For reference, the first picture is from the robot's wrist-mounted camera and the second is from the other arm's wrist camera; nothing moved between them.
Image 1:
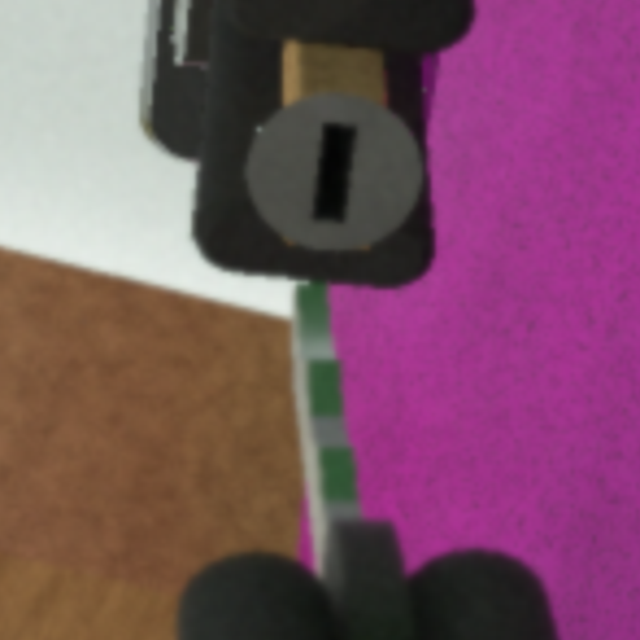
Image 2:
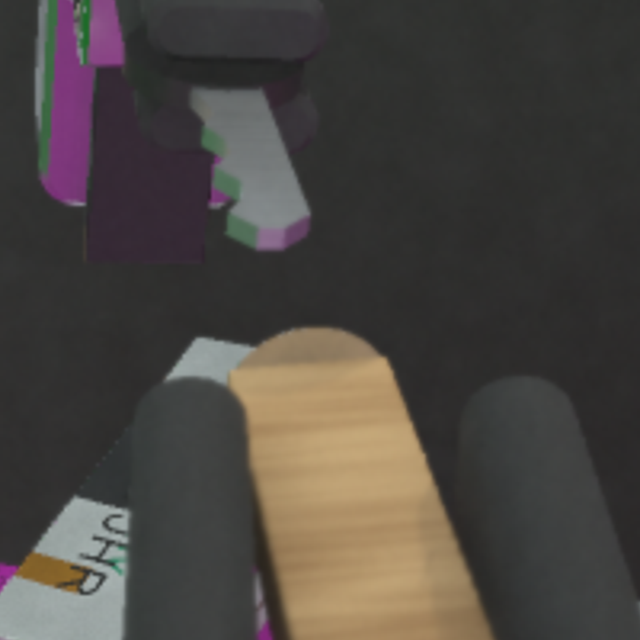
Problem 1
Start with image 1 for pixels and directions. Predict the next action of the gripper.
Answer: Tilt the gripped part's rear end 4° left, pivoting on its leading end. Twist it 5° clockwise, as seen from its rear end. Shift the gripped part 2.4 mm right. Then guide it straight in.
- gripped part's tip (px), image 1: [307, 307]
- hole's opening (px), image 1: [334, 172]
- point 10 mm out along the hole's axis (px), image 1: [336, 231]
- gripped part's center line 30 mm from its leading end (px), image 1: [344, 568]
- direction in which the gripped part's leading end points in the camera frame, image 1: [-0.02, -0.35, 0.94]
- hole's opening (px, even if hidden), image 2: [307, 399]
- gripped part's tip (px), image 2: [270, 238]
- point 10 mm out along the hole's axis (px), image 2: [286, 329]
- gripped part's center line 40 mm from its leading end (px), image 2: [217, 75]
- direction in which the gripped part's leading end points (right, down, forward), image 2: [0.12, 0.32, -0.94]
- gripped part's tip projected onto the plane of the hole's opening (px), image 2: [313, 376]
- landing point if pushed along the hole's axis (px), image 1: [305, 174]
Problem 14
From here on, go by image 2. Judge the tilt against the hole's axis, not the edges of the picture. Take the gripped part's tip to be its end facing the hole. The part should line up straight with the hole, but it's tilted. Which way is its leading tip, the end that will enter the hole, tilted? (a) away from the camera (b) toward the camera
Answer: b
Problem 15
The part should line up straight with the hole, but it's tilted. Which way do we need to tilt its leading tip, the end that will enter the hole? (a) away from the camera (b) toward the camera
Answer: a
